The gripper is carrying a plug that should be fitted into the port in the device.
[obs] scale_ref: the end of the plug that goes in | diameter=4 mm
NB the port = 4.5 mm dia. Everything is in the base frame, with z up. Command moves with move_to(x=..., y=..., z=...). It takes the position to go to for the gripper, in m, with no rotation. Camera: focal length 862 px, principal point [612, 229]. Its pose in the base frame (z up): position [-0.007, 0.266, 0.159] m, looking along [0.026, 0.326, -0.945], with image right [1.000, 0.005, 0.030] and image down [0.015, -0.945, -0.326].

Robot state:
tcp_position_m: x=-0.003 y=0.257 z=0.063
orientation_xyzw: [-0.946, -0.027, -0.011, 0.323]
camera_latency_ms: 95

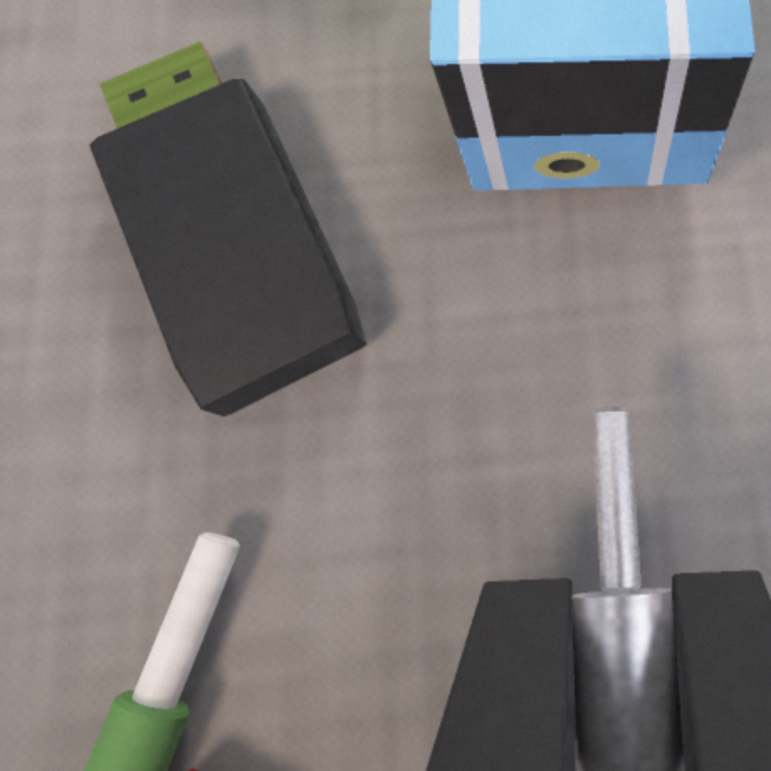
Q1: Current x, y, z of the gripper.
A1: x=-0.003 y=0.257 z=0.063
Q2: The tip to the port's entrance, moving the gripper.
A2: move_to(x=-0.008, y=0.287, z=0.058)
